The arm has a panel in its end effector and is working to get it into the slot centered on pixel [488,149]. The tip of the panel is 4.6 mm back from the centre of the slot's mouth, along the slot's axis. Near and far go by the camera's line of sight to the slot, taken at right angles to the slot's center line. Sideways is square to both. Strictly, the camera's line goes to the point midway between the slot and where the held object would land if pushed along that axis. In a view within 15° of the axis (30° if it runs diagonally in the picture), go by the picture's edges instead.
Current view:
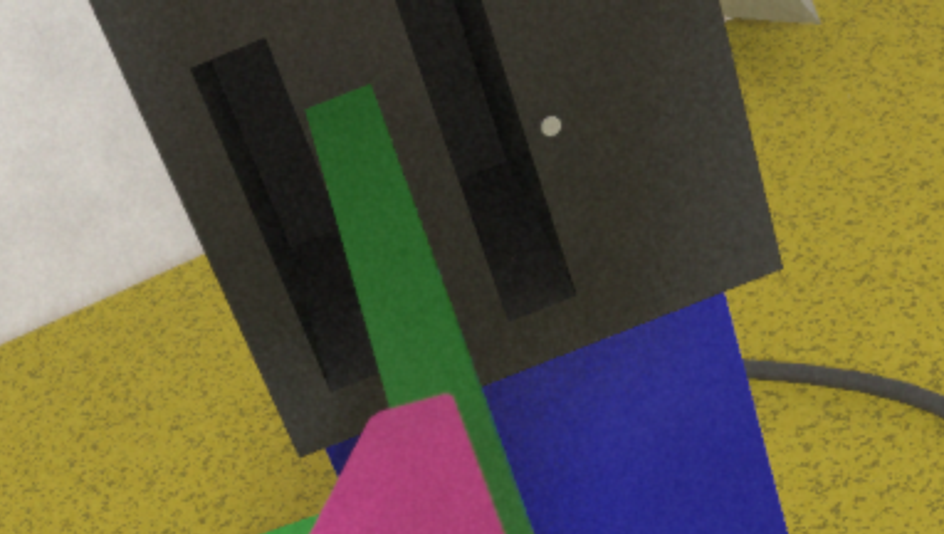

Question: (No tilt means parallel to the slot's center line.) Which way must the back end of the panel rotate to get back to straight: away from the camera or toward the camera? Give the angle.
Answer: Toward the camera, 2.6°

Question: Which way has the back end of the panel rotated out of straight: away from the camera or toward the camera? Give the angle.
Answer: Away from the camera, 2.6°

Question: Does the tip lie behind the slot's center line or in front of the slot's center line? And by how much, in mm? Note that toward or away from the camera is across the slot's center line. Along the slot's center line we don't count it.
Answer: 4.8 mm behind

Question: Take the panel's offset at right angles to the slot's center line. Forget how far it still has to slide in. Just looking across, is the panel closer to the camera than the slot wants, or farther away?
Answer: farther away

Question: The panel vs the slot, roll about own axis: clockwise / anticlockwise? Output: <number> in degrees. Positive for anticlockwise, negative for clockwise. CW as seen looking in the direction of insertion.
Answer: -0.3
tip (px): x=399, y=259
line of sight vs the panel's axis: 30.8°
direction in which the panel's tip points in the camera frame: [-0.14, -0.63, 0.76]
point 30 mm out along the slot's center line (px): x=555, y=280
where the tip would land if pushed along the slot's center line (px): x=392, y=240
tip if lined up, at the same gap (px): x=498, y=167
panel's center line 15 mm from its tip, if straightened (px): x=424, y=326
